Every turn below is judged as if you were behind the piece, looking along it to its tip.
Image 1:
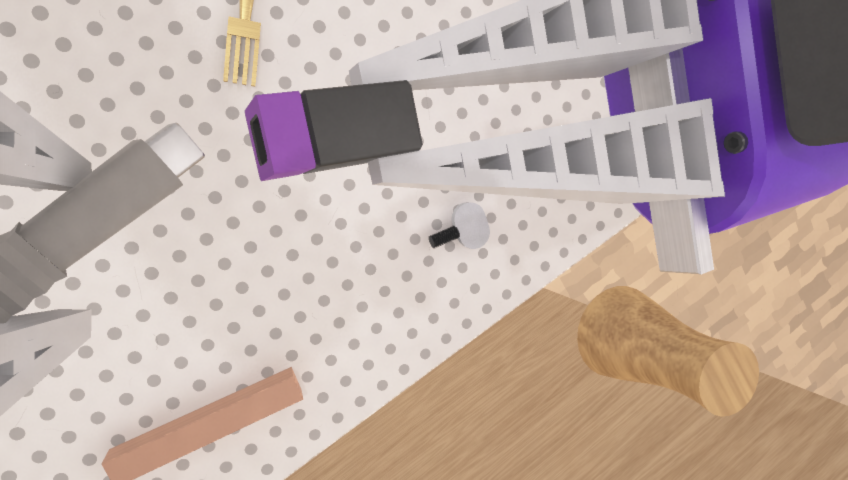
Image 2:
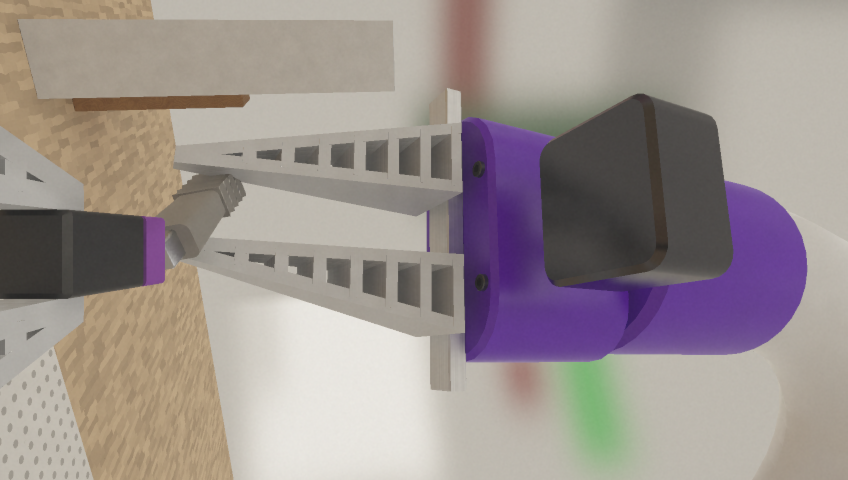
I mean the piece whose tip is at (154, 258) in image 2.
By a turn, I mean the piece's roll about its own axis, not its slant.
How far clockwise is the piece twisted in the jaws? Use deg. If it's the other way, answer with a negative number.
10
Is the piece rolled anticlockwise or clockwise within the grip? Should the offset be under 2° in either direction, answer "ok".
clockwise
